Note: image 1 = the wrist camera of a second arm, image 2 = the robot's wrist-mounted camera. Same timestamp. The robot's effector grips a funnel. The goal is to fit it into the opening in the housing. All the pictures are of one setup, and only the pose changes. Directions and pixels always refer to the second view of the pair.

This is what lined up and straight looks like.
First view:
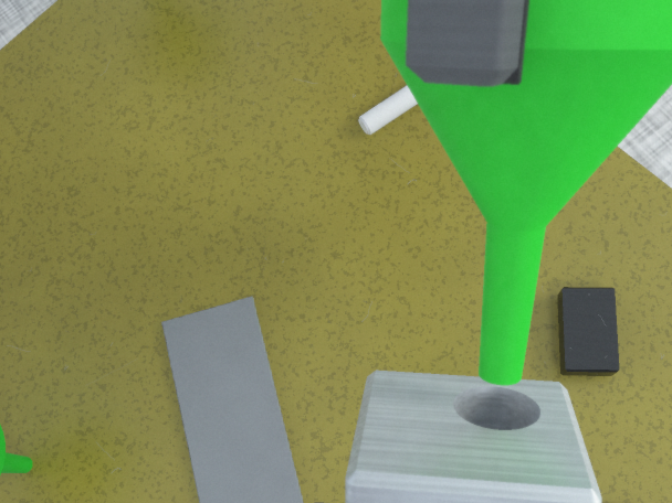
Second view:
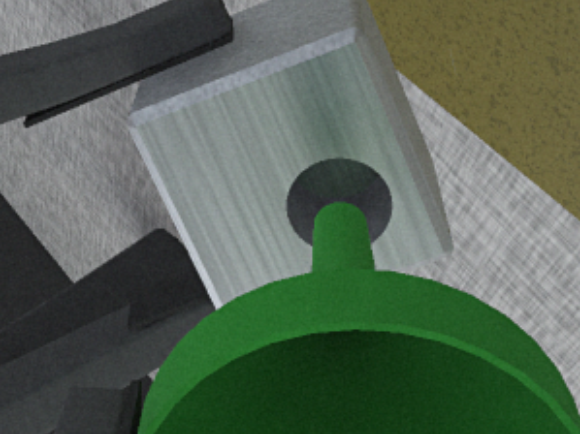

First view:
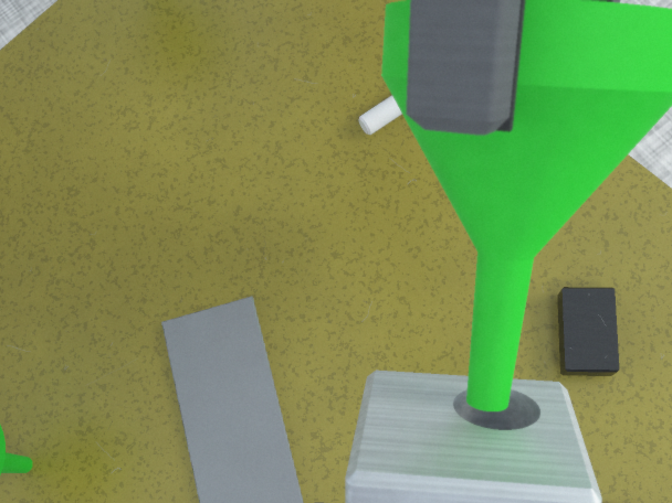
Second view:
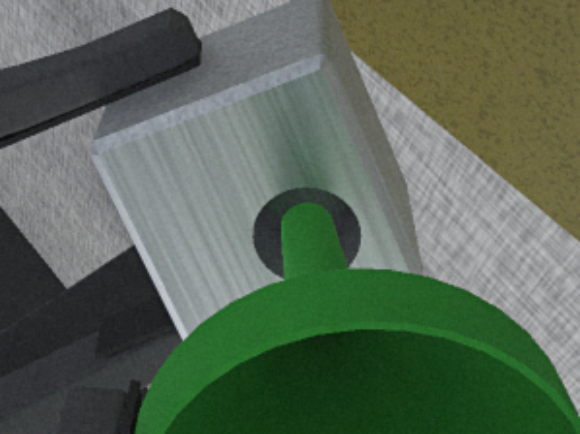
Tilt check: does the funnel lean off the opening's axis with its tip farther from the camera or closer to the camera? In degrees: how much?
0°
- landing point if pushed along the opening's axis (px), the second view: [307, 224]

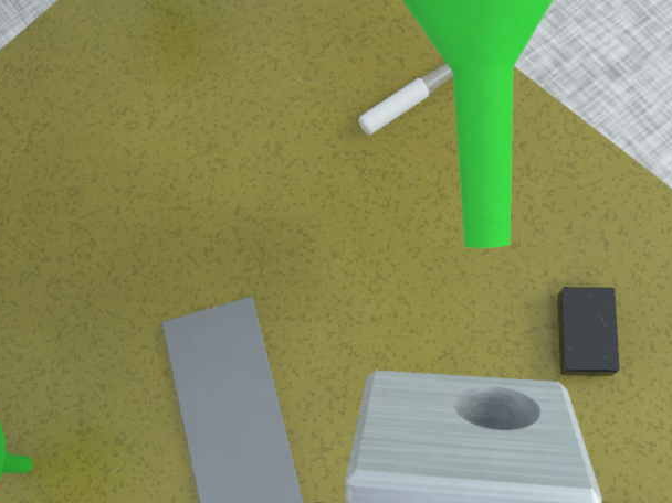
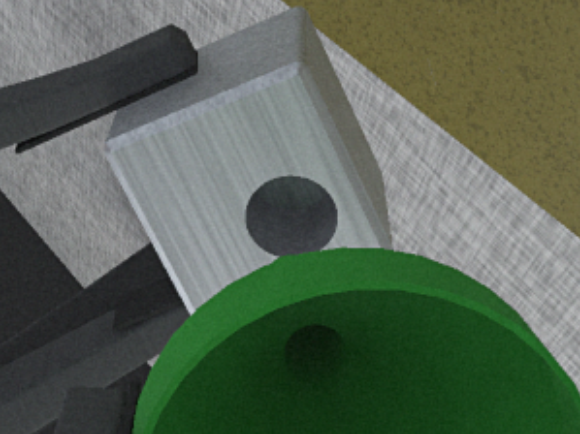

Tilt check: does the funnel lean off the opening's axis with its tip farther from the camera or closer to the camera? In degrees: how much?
farther, 9°
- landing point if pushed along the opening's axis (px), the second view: [291, 193]

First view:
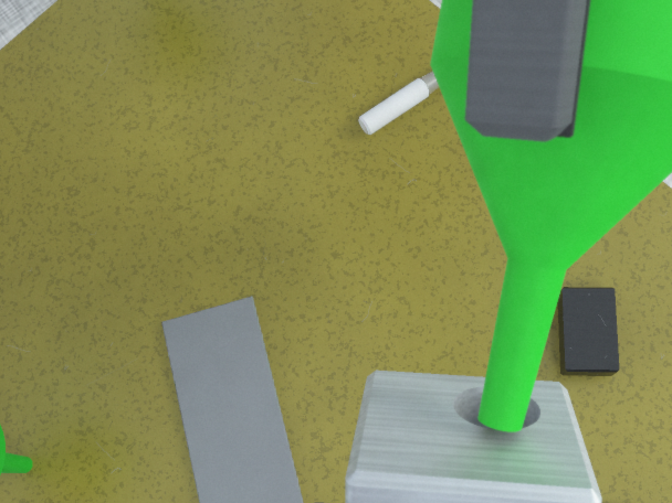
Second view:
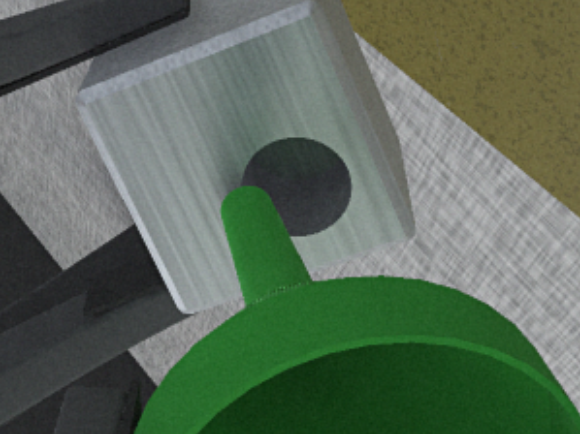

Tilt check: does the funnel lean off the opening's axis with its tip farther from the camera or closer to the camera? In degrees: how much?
closer, 2°
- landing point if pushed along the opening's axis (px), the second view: [246, 205]

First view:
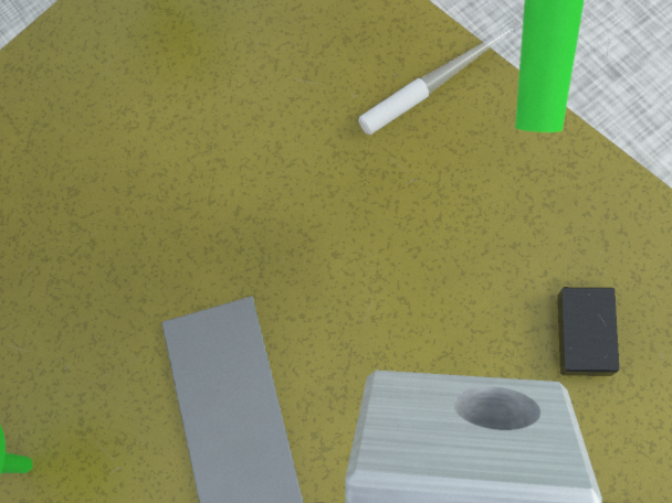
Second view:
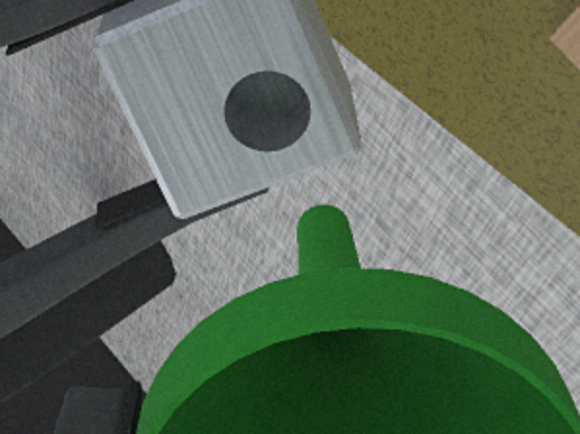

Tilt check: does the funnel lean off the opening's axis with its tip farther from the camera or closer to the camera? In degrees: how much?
0°
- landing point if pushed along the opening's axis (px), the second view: [311, 110]

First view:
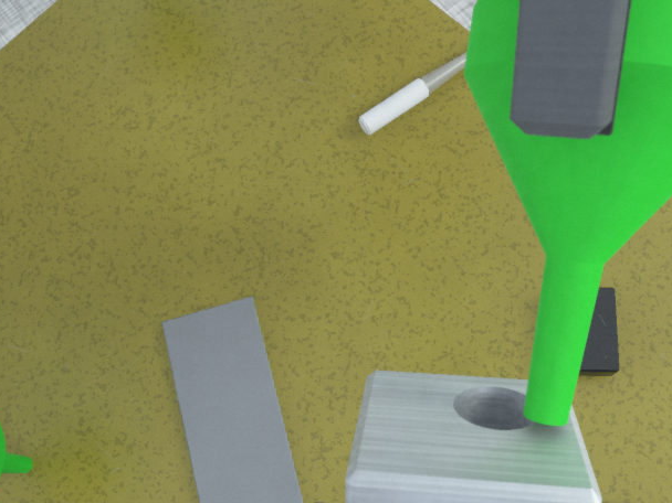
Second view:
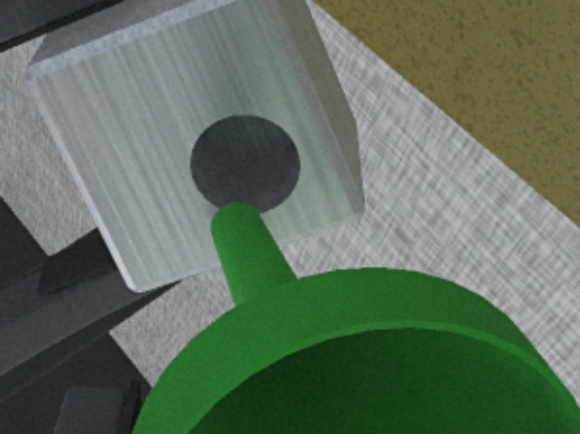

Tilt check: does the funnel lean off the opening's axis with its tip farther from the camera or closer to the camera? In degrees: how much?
farther, 2°
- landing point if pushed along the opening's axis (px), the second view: [236, 222]
